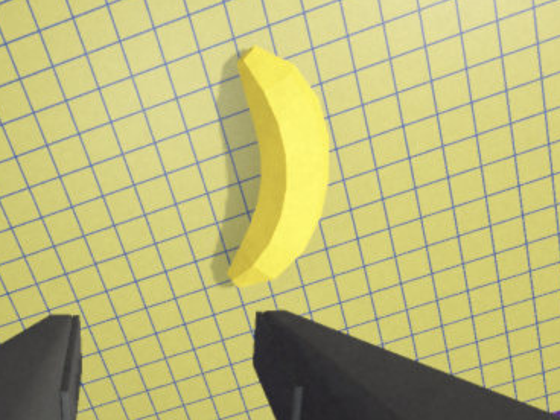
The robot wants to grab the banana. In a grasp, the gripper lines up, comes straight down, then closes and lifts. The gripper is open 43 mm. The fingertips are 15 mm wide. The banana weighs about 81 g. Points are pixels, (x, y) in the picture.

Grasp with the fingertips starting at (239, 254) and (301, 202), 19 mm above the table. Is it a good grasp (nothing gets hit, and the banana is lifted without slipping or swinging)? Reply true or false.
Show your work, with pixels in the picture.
Way in: a finger hits the banana at (302, 197).
Answer: false
